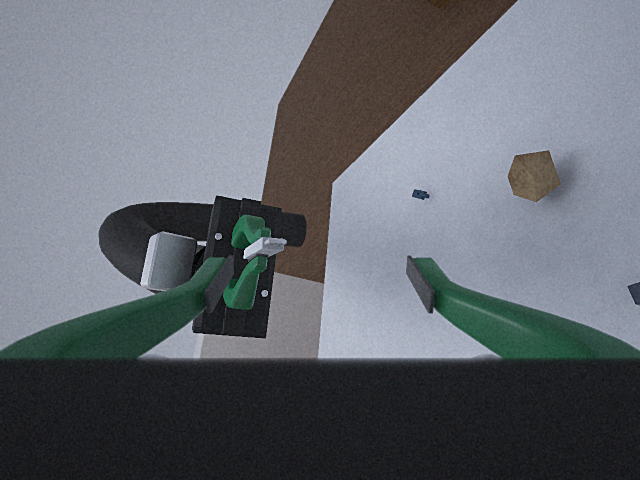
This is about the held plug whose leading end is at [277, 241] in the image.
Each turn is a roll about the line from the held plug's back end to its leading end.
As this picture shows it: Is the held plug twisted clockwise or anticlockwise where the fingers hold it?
anticlockwise
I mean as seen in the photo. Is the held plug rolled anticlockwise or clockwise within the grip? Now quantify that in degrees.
anticlockwise, 5°
